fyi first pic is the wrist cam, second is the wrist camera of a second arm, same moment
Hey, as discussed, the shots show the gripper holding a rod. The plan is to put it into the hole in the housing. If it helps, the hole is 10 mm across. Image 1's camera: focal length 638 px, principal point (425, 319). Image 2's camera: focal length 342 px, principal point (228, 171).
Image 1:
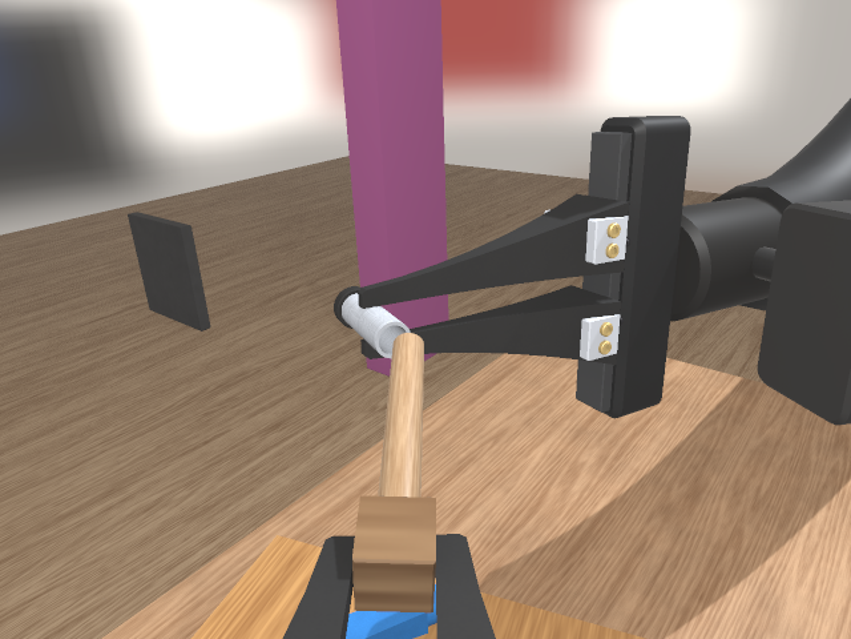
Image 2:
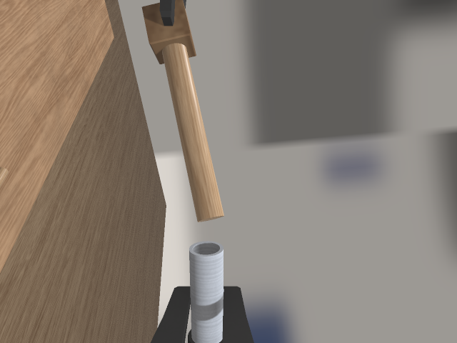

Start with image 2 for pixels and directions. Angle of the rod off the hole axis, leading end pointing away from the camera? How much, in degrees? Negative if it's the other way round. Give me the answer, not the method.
-26
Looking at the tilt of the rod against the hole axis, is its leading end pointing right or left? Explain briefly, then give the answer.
Leading end at (210, 218)
50 mm back along its center line: (183, 91)
If it were straight, that would be at (209, 73)
The difference has a component of 28.0 px left
At about 2.83 px/mm, that's 28.0 / 2.83 = 9.9 mm
Its back end leans asin(9.9 / 50) = 11° that way, so its leading end points right
Answer: Right
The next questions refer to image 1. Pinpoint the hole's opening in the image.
(393, 340)
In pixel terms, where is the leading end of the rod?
(408, 346)
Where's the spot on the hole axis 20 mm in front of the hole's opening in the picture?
(418, 361)
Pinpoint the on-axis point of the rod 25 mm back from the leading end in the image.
(405, 397)
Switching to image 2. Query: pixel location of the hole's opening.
(206, 248)
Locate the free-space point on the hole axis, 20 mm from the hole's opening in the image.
(205, 196)
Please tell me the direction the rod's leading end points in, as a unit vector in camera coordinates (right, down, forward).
[0.22, 0.95, -0.20]
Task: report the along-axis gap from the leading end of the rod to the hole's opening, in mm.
11.6
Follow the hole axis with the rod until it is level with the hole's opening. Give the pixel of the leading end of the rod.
(211, 248)
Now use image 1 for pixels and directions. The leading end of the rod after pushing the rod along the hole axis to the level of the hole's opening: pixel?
(394, 334)
